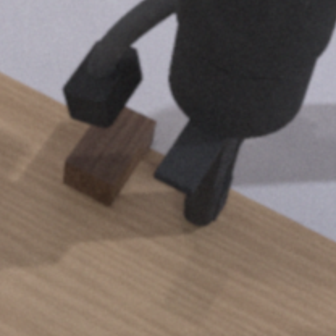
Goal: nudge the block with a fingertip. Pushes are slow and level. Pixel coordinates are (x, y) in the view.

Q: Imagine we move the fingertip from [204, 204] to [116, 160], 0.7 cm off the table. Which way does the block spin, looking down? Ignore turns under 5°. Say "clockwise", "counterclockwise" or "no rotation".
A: no rotation
